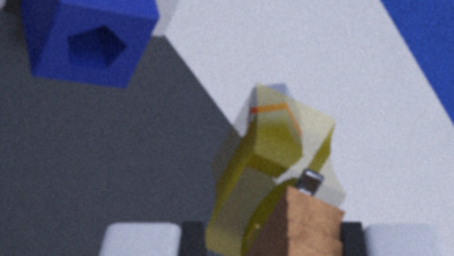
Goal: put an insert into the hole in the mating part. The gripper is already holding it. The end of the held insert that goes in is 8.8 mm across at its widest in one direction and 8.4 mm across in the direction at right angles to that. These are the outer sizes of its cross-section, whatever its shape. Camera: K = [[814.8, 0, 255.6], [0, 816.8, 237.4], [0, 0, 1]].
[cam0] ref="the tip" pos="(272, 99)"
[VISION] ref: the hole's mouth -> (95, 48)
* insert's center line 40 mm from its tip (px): (272, 239)
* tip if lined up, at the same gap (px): (103, 85)
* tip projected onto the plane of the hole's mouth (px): (260, 66)

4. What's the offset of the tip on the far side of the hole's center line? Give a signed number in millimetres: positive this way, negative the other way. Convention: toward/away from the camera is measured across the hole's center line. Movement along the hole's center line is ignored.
14.3

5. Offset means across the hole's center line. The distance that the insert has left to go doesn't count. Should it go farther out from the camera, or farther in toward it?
Farther in toward the camera, 14.3 mm.

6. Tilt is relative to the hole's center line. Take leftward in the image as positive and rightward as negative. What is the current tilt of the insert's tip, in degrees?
-11°

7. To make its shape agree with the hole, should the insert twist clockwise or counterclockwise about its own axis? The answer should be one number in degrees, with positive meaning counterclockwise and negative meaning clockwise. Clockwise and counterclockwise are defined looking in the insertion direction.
3

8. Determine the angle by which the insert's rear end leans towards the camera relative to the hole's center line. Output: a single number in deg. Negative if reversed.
27

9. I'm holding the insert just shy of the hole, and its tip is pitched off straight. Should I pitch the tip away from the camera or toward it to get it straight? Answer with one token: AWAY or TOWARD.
TOWARD
